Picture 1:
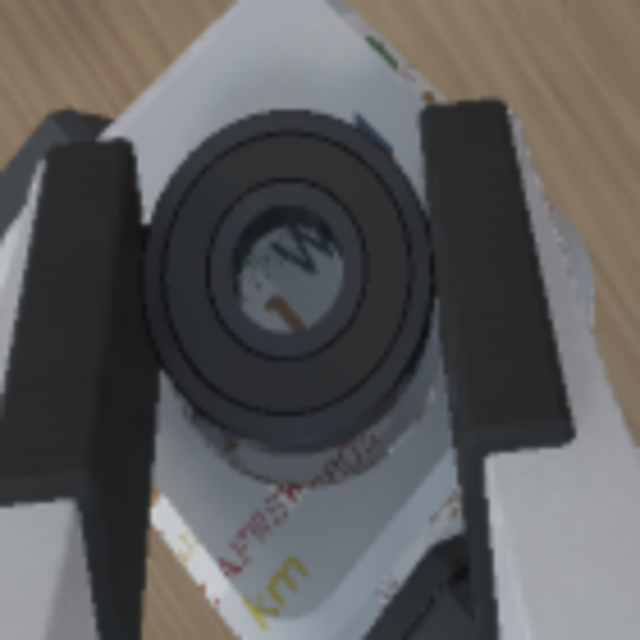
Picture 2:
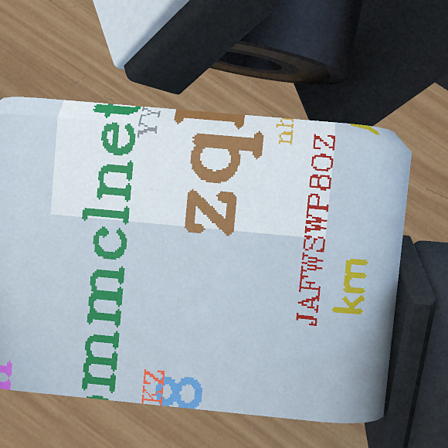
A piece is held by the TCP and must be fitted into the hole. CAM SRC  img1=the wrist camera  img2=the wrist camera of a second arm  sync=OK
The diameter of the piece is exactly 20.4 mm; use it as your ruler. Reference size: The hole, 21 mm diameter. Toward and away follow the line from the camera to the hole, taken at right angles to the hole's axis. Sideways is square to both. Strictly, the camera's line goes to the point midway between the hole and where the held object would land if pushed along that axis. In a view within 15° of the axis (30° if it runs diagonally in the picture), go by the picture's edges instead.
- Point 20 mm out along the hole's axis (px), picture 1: (274, 231)
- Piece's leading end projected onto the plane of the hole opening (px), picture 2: (237, 134)

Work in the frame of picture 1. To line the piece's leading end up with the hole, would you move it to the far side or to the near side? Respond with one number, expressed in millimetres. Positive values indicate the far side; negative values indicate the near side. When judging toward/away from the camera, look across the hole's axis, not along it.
-0.1

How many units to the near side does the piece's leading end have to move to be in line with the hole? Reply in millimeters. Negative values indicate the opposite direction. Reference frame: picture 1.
0.1
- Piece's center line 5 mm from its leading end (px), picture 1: (288, 273)
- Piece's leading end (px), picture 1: (293, 286)
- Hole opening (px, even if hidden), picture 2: (238, 134)
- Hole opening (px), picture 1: (305, 315)

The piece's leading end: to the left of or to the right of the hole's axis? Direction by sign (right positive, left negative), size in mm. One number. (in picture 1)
-0.1
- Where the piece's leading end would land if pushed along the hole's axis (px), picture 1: (303, 314)

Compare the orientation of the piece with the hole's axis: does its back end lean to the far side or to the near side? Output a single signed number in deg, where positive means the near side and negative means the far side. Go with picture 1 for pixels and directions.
6

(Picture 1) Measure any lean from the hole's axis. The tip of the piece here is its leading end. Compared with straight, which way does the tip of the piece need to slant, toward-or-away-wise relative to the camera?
Toward the camera
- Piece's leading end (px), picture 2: (243, 60)
